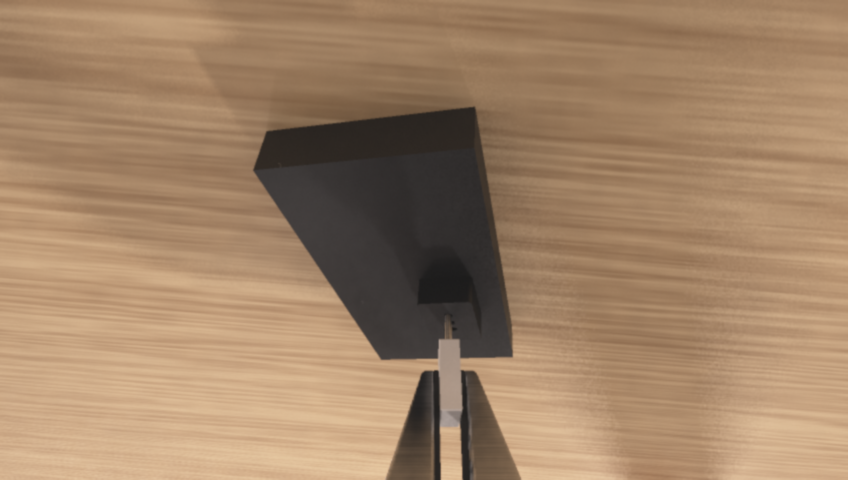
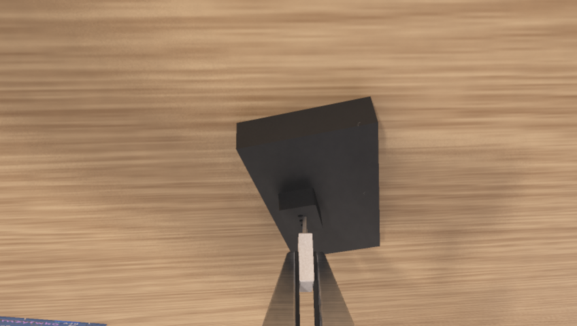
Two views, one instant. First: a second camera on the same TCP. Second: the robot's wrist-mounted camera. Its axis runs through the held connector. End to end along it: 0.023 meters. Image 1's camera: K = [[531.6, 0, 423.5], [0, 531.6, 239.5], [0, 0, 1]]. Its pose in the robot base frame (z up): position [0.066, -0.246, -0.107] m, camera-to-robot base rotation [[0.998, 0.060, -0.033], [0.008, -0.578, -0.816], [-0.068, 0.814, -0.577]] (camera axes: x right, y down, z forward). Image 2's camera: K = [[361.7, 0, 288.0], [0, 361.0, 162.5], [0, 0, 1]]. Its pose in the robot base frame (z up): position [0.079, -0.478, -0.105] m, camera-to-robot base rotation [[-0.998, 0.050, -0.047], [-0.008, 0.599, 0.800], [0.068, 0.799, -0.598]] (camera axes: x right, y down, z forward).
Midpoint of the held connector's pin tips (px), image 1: (447, 322)
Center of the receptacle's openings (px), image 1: (450, 322)
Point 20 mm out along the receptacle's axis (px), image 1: (447, 405)
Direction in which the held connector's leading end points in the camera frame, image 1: [0.00, -0.81, 0.59]
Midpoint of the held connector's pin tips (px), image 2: (304, 222)
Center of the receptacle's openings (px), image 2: (302, 220)
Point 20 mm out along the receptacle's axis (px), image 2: (307, 275)
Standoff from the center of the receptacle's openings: 0.2 mm
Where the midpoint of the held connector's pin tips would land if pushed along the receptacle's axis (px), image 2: (304, 221)
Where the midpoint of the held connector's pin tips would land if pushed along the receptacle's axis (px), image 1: (447, 321)

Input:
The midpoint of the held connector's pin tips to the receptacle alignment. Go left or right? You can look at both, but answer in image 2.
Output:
Left

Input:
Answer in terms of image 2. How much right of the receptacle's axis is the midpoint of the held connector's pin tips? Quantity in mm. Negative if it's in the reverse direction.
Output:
0.7

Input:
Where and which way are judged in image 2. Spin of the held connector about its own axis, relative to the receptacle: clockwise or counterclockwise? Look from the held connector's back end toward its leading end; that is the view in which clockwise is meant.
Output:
Clockwise

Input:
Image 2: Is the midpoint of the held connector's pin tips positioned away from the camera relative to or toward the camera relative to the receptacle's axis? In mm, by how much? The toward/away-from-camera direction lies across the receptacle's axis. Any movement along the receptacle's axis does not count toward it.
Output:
Away, 0.6 mm

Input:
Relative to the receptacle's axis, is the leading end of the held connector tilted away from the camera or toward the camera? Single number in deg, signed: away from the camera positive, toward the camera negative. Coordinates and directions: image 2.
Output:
0

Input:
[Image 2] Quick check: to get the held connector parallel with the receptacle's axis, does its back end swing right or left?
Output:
Right

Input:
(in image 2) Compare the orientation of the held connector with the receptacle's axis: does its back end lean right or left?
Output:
Left
